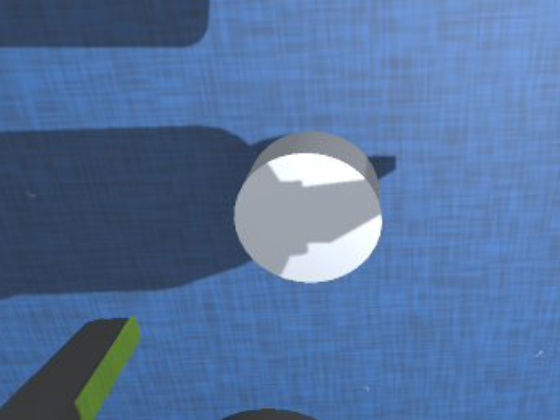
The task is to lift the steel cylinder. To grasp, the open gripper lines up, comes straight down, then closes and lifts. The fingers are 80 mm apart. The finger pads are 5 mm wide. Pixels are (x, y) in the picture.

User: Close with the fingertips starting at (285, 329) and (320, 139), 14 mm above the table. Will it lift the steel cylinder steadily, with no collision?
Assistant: Yes
